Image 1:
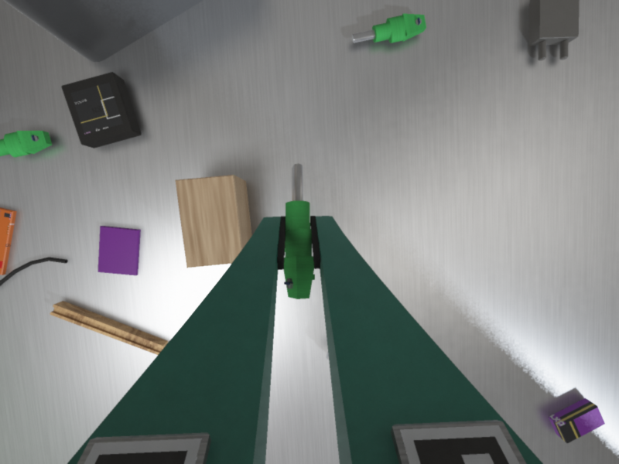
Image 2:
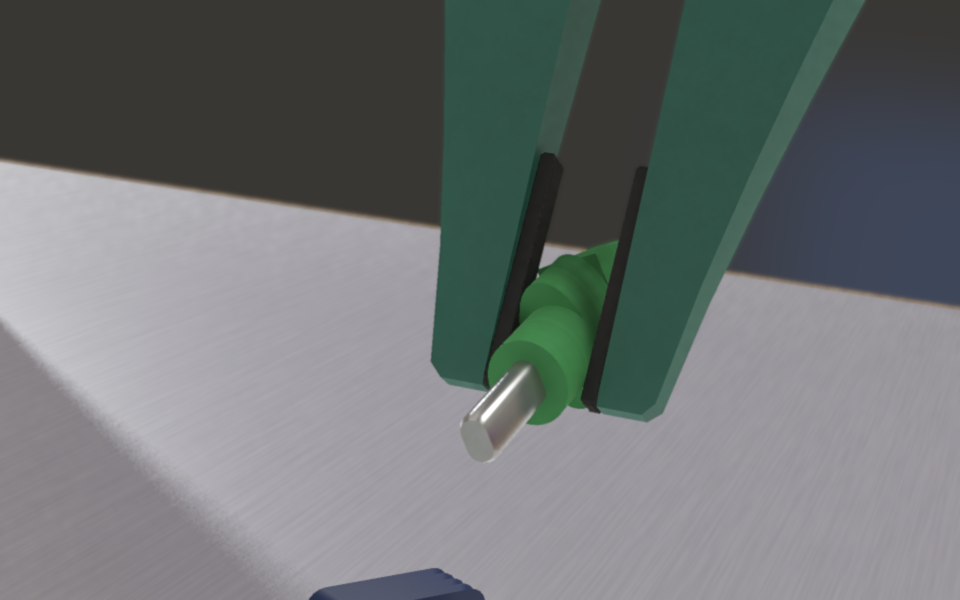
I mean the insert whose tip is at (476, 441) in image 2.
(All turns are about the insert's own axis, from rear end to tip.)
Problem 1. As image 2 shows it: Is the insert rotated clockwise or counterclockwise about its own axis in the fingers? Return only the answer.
Counterclockwise
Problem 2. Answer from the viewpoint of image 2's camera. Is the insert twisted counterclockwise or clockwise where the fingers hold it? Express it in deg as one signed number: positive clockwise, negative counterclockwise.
-25
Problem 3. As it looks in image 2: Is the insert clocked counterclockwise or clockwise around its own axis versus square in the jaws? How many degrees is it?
25° counterclockwise
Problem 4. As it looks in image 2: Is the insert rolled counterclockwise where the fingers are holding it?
Yes
